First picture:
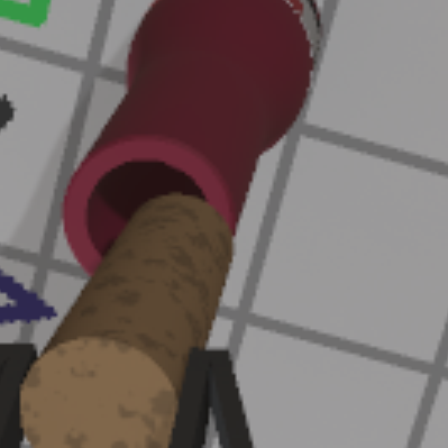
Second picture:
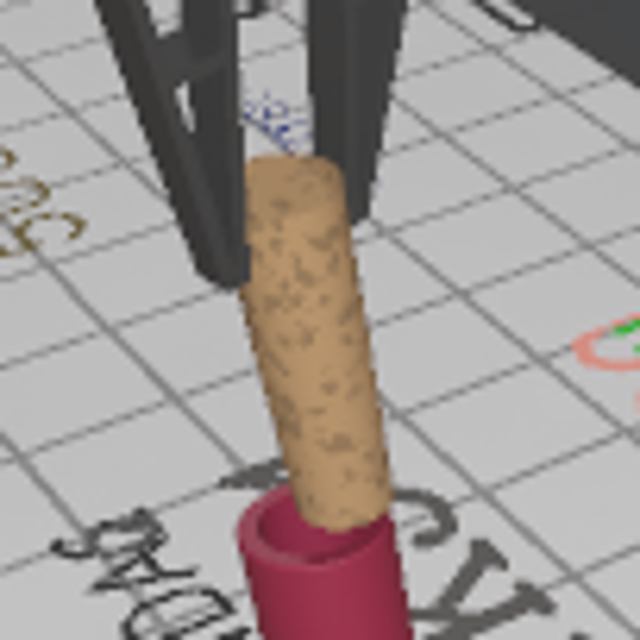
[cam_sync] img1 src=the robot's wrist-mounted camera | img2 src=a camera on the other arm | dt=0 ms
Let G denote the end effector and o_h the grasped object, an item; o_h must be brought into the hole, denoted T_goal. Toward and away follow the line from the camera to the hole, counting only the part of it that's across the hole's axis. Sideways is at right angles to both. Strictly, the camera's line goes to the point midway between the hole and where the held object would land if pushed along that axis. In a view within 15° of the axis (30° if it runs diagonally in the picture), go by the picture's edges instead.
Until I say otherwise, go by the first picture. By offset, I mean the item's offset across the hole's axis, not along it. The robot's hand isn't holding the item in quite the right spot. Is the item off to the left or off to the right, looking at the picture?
It's off to the right.
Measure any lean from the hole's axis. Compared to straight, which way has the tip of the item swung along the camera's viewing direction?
Toward the camera
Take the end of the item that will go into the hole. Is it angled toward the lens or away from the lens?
Toward the lens
